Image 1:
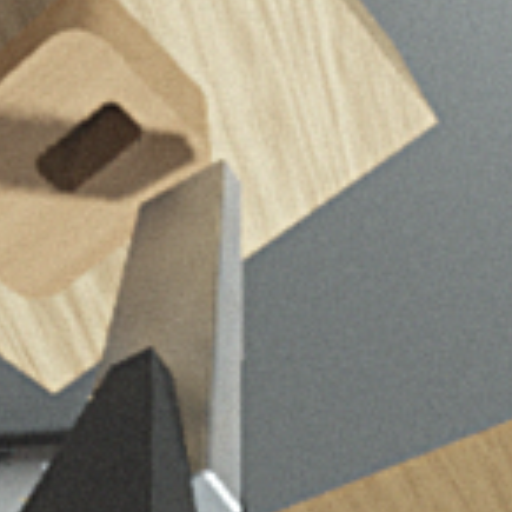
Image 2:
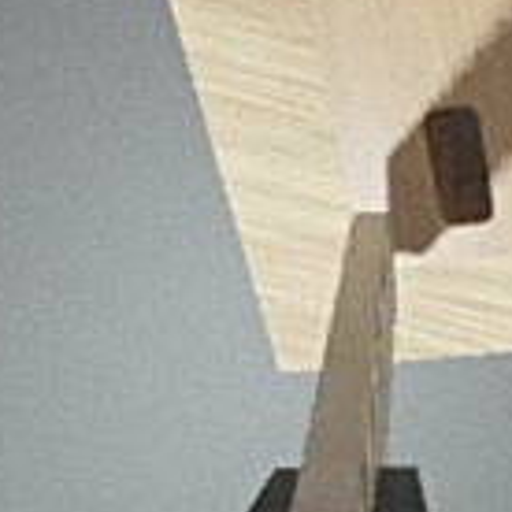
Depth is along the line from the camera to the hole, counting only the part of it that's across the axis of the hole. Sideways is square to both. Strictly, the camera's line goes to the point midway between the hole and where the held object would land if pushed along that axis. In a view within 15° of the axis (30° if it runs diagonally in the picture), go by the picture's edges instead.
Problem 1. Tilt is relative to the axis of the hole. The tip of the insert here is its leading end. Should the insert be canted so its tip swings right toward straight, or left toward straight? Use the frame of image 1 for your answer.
Left
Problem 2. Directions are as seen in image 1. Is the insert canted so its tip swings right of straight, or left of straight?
Right
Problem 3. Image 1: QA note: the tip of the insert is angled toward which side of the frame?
Right
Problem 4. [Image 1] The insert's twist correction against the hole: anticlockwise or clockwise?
The twist correction is anticlockwise.
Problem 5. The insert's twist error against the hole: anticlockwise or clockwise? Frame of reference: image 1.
The twist error is clockwise.
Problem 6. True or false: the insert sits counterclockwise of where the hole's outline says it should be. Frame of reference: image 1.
False.
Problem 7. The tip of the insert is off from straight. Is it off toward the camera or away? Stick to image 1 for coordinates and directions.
away
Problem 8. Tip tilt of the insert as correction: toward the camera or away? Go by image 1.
As correction, the tip should be tilted 6° toward the camera.
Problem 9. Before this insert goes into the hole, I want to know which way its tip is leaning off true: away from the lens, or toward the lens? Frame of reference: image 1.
Away from the lens
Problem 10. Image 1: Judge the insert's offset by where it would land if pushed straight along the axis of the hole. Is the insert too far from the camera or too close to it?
Too far from the camera, by 3.0 mm.
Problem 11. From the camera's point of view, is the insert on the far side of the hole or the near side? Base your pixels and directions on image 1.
The far side
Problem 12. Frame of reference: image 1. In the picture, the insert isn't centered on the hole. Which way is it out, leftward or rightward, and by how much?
Rightward, 20.6 mm
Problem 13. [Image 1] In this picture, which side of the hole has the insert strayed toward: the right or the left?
It has strayed toward the right.
